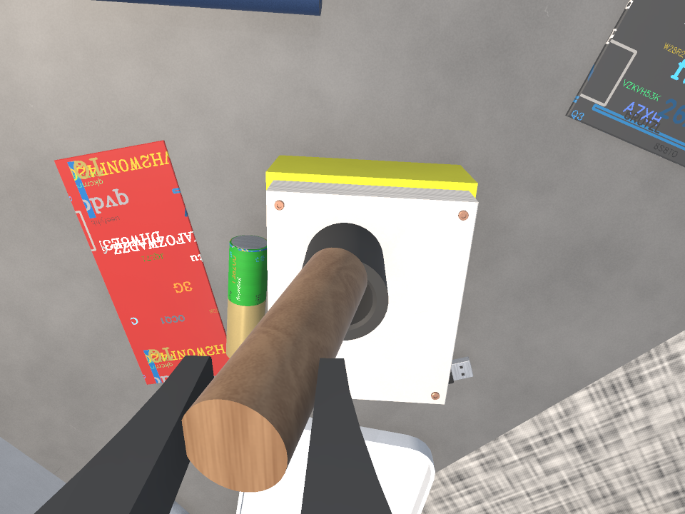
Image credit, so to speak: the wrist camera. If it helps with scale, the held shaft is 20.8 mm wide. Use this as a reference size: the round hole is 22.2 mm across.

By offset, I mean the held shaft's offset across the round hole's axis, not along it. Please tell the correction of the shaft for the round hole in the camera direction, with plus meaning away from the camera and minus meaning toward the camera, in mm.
+13 mm

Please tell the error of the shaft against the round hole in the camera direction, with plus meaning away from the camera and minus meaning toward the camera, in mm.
-13 mm

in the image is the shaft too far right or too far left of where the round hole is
too far left

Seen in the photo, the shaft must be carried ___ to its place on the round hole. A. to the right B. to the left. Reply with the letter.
A

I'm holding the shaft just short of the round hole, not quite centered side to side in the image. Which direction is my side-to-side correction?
Rightward.

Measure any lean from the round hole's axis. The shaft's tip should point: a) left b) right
a
